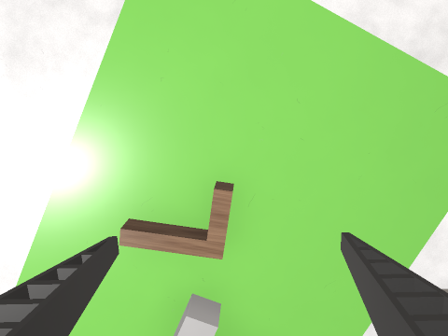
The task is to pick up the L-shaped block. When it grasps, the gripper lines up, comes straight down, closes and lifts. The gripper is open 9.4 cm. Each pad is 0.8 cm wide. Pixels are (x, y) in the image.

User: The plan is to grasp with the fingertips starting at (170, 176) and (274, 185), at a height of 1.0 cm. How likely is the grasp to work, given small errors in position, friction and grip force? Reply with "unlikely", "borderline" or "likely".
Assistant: borderline
